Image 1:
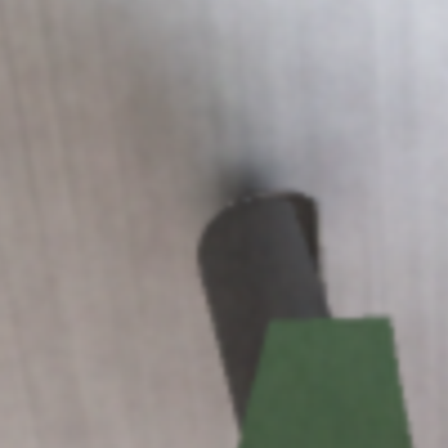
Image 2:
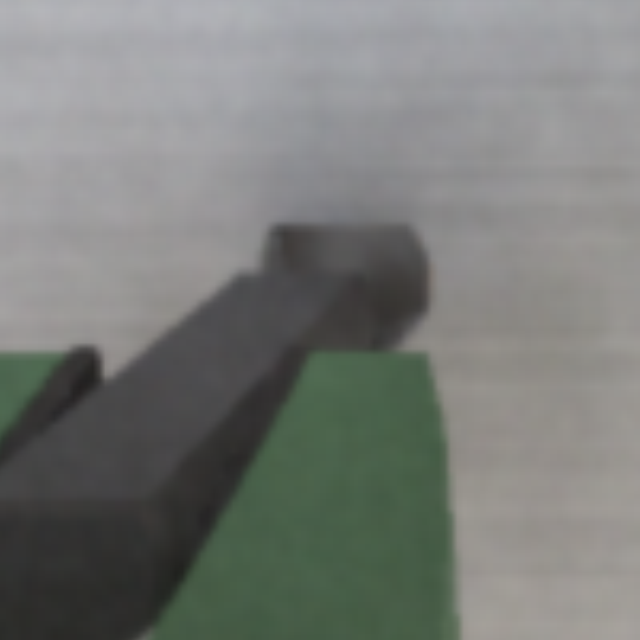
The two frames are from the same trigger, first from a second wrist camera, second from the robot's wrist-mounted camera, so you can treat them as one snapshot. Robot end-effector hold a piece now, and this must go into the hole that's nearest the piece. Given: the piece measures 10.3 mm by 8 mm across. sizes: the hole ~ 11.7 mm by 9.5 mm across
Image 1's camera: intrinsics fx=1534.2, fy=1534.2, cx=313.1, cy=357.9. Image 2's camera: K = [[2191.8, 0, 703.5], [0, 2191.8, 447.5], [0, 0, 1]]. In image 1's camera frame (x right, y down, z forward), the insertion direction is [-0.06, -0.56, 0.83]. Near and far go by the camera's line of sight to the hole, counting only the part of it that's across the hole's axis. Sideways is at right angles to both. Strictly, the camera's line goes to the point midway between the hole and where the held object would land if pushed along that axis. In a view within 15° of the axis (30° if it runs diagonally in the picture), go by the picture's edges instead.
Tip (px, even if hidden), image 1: (257,248)
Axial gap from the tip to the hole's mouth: 3.1 mm
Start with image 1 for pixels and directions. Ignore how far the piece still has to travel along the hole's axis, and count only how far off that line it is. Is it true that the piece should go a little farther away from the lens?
Yes
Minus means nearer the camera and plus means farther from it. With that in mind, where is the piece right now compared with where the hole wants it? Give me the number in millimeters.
-2.4 mm
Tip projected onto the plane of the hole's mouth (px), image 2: (312,298)
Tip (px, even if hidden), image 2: (303,312)
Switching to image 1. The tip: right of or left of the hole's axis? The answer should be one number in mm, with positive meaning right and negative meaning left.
-1.5
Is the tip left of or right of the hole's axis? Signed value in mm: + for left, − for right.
1.5
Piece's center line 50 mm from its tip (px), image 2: (95,524)
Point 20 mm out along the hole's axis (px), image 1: (286,391)
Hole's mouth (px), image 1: (276,254)
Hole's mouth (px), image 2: (345,278)
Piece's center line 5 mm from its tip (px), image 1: (267,280)
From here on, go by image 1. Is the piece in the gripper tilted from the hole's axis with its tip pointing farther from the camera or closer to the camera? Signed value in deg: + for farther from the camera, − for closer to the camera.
-1
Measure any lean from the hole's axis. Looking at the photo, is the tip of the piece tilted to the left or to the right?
To the left.
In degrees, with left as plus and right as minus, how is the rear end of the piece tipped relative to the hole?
-8°
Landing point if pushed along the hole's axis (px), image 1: (256,230)
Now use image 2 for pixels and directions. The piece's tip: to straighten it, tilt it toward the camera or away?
Toward, by 7°.
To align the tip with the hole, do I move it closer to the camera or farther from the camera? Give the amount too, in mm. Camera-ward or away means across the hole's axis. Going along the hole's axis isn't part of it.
Closer, 2.6 mm
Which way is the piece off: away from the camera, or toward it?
away
